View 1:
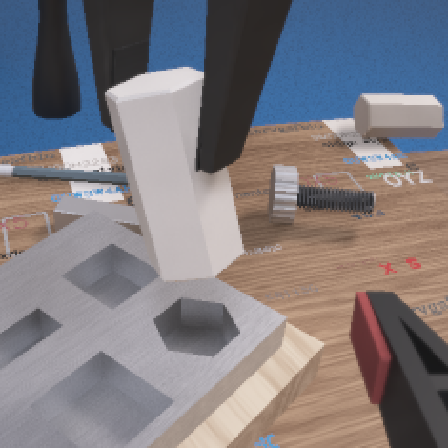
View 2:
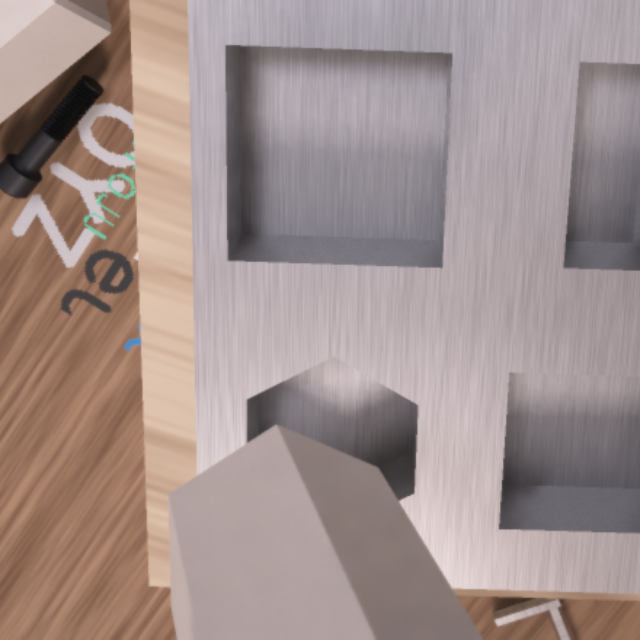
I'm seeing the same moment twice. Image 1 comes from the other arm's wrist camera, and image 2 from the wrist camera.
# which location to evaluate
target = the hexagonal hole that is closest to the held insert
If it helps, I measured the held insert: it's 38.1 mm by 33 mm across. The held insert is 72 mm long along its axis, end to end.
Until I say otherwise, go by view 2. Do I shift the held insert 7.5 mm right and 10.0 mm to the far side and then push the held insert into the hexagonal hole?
No. Swing the held insert's back end 18° left and 4° to the far side, pivoting on its tip. Then make that move, and push it straight in.
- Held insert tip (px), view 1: [196, 259]
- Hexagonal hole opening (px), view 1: [196, 326]
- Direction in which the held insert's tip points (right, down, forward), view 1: [0.19, 0.85, 0.50]
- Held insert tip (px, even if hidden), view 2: [274, 531]
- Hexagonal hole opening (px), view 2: [331, 447]
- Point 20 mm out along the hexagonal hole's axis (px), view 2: [324, 499]
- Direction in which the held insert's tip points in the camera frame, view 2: [-0.31, -0.24, 0.92]
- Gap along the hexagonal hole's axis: 47.9 mm
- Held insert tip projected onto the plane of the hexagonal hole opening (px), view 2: [302, 397]
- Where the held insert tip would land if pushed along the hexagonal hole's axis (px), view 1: [191, 345]

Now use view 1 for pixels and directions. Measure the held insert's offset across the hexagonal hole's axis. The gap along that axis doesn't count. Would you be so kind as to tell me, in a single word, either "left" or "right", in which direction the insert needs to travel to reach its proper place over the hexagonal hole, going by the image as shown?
right
